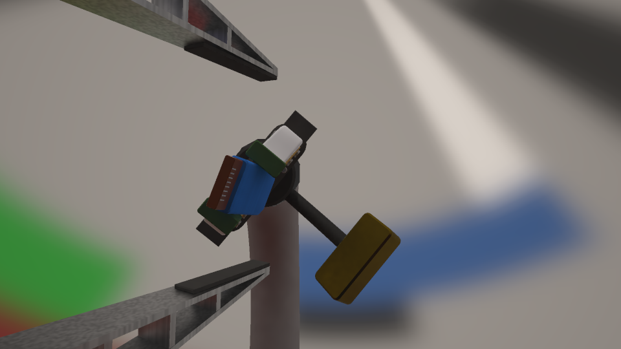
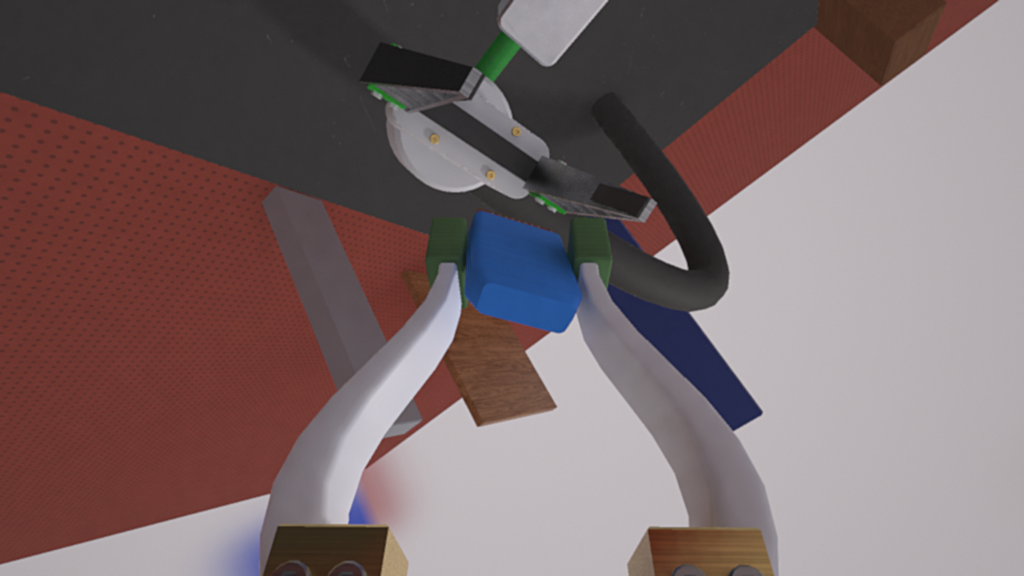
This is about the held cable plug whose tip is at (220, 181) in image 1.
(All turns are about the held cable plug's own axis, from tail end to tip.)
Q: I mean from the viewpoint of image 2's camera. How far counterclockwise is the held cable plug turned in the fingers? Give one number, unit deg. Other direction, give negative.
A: -19
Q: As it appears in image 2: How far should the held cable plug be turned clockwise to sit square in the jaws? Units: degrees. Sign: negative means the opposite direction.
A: -19
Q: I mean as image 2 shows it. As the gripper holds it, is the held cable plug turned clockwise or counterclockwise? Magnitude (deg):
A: Clockwise, 19°
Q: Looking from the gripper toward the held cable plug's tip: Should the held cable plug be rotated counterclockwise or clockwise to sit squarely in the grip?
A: Counterclockwise
